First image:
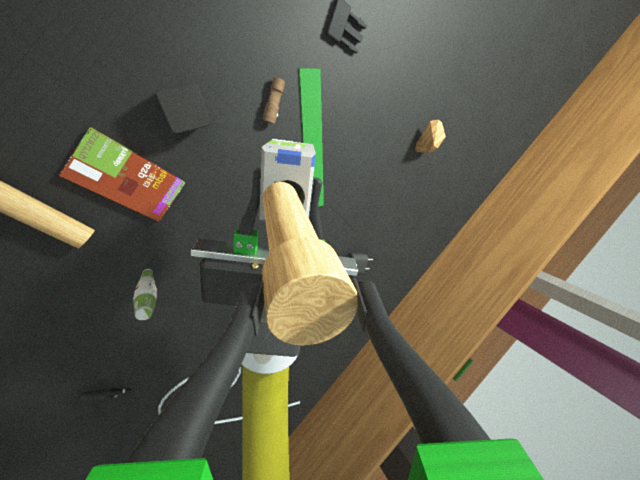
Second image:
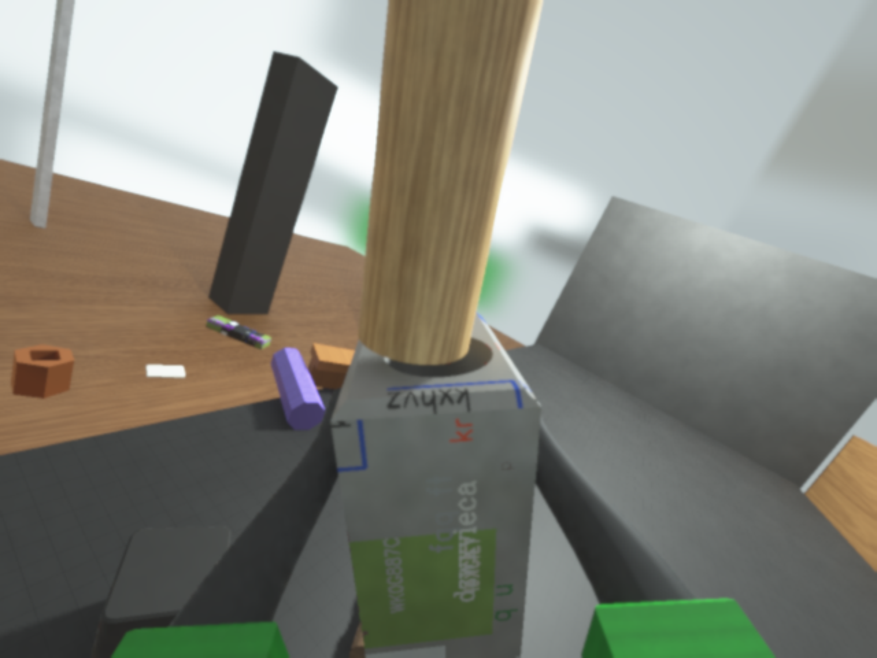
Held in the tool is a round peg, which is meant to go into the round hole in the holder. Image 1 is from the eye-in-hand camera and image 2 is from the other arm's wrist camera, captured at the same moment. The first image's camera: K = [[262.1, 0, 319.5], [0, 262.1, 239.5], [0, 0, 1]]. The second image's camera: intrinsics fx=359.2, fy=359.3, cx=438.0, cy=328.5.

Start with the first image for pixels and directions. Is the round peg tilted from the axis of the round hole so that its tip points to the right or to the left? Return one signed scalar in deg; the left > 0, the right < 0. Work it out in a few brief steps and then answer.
Tip at (280, 198)
50 mm back along its center line: (290, 233)
If it were straight, that would be at (271, 227)
The difference has a component of 19.9 px to the right
At about 2.09 px/mm, that's 19.9 / 2.09 = 9.5 mm
Its back end leans asin(9.5 / 50) = 11° that way, so its tip points to the left
Final answer: 11
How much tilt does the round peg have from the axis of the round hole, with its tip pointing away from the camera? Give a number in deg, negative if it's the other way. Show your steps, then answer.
Tip at (280, 198)
50 mm back along its center line: (290, 233)
If it were straight, that would be at (271, 227)
The difference has a component of 1.4 px further from the camera
At about 1.9 px/mm, that's 1.4 / 1.9 = 0.7 mm
Its back end leans asin(0.7 / 50) = 1° that way, so its tip points nearer to the camera
Final answer: -1
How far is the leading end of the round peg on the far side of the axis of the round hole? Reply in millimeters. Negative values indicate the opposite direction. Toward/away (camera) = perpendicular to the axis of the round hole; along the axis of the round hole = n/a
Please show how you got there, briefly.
The first image: tip at (280, 198), round hole at (288, 196)
The second image: tip at (413, 338), round hole at (438, 352)
Let g be the gap along the axis, d the offset away from the first image's camera, and s the offset to the right in the first image
s ≈ -4.8 mm
In the first image it looks 2.3 mm out along the axis: 0.28 g + 0.96 d + 0.05 s = 2.3
In the second image it looks 3.0 mm out along the axis: 0.92 g - 0.4 d - 0.04 s = 3.0
Solving: g = 3.7 mm, d = 1.6 mm
Final answer: 1.6
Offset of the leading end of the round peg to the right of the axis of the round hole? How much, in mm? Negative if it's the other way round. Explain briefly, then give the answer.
Tip at (280, 198), round hole at (288, 196)
Gap along the axis ≈ 3.7 mm
Pushed straight in, it lands at (280, 197)
Its miss has a component of 7.3 px to the left
Scale that way ≈ 1.53 px/mm
Offset = 7.3 / 1.53 = 4.8 mm
Final answer: -4.8
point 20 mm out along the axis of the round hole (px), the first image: (286, 206)
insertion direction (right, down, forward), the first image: [-0.05, -0.42, 0.91]
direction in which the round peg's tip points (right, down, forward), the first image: [-0.23, -0.47, 0.85]
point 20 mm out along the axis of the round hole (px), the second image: (435, 255)
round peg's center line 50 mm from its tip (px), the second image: (459, 37)
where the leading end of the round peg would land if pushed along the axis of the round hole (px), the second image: (414, 355)
